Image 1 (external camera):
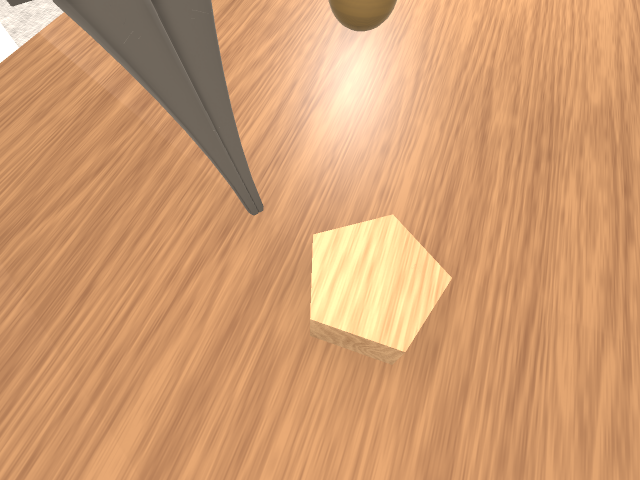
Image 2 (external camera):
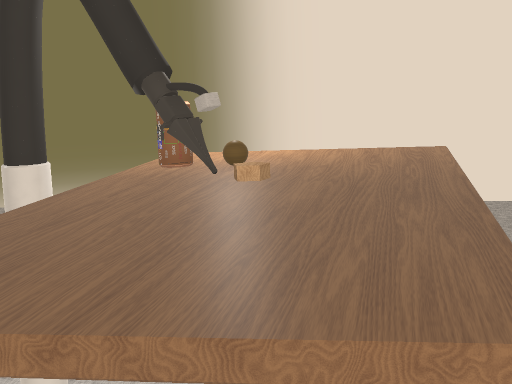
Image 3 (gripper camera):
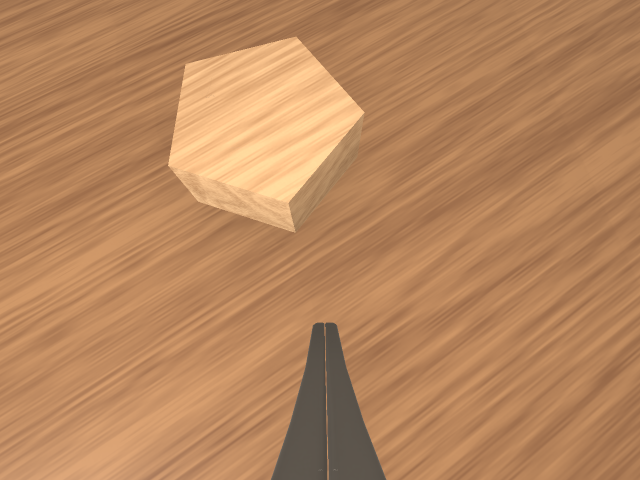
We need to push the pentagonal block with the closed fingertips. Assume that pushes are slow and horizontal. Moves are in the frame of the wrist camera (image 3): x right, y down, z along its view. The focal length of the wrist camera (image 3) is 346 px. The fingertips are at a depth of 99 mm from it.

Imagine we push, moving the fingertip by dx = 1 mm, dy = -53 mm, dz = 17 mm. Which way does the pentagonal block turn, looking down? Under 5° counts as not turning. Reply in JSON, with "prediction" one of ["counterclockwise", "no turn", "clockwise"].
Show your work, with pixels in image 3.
The push goes from (324, 330) to (328, 159).
In image 3, it goes mostly up.
The center of mass is at (267, 136). Projected to the push's height, it's at (268, 142).
The push's line passes right of the center of mass.
Pushing up, right of the center of mass, turns it counterclockwise.
Answer: {"prediction": "counterclockwise"}

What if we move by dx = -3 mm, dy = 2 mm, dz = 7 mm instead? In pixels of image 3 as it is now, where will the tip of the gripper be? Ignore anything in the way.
(314, 330)

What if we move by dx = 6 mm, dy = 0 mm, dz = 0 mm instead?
(345, 330)

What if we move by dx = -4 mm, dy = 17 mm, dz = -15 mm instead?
(310, 417)
